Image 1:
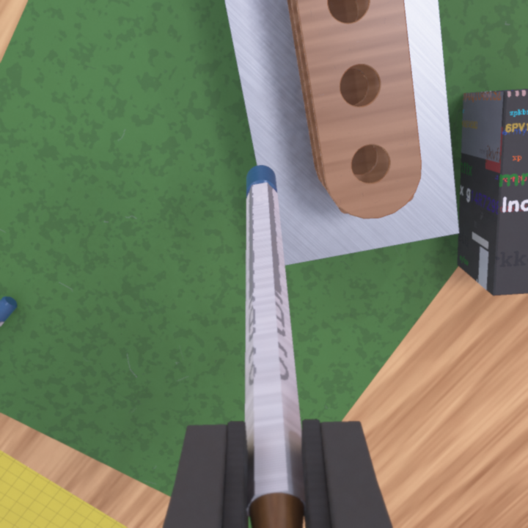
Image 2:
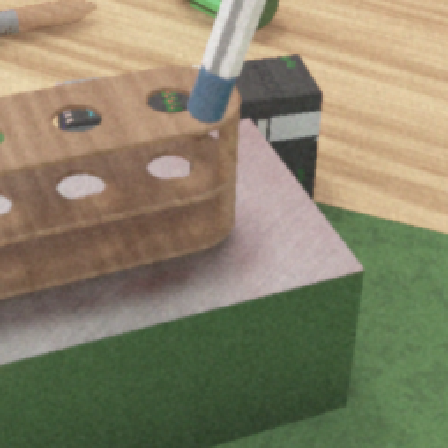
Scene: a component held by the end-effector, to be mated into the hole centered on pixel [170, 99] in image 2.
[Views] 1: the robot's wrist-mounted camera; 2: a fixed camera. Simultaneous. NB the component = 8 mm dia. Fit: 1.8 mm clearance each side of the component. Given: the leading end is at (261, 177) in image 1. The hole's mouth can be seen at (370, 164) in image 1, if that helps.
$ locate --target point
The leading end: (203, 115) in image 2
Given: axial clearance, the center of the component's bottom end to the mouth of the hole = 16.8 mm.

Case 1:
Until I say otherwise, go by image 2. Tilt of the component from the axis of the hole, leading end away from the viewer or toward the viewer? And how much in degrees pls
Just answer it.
4.5° toward
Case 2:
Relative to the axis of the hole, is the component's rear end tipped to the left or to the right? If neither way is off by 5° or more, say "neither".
right
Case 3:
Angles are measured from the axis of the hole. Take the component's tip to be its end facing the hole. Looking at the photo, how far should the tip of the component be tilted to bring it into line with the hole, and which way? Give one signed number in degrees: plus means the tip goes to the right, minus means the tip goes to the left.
16.0°
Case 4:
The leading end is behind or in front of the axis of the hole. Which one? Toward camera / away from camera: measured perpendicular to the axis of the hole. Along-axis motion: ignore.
in front
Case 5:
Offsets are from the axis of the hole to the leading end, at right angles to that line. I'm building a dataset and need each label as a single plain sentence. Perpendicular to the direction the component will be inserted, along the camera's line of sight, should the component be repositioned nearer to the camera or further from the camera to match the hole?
It should be repositioned further from the camera.
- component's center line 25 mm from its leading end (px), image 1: (263, 221)
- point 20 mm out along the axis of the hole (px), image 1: (384, 173)
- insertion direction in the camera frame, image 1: [0.00, -0.29, 0.96]
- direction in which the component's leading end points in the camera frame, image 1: [-0.02, -0.55, 0.83]
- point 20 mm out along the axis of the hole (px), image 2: (170, 25)
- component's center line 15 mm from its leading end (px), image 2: (225, 53)
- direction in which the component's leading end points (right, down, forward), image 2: [-0.30, 0.82, 0.49]
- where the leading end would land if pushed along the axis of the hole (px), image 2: (202, 180)
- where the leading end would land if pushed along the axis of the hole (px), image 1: (261, 169)
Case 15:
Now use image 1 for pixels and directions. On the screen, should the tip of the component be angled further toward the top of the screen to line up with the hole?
No
